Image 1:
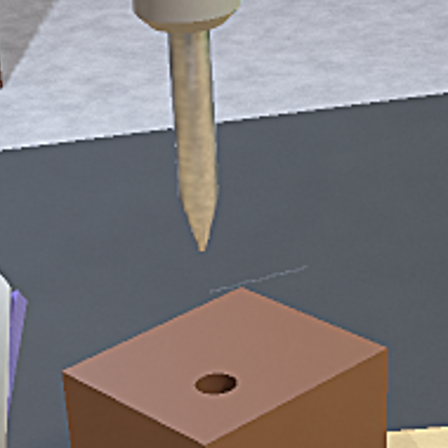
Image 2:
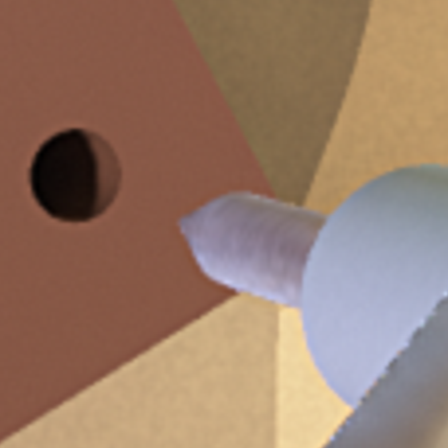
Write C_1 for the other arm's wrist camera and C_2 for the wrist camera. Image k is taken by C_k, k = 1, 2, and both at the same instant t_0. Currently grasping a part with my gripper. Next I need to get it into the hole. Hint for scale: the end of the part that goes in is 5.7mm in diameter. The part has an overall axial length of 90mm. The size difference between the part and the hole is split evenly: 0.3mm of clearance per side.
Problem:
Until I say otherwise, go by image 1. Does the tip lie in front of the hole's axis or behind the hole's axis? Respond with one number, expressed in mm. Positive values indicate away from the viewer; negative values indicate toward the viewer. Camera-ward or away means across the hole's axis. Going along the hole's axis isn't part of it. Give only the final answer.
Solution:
0
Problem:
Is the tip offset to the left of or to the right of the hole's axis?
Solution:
Left
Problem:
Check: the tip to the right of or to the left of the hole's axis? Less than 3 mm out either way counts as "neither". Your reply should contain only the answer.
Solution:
neither
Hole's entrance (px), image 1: [216, 383]
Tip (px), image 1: [202, 250]
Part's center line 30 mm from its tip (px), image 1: [188, 40]
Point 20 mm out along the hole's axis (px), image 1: [208, 260]
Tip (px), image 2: [185, 222]
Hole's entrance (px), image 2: [75, 176]
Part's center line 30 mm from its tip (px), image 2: [390, 286]
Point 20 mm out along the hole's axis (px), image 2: [186, 209]
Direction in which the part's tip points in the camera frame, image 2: [-0.51, -0.15, 0.85]
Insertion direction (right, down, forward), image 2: [-0.51, -0.15, 0.85]
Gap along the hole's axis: 21 mm
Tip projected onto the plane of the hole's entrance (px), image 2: [67, 186]
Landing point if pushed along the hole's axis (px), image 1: [210, 382]
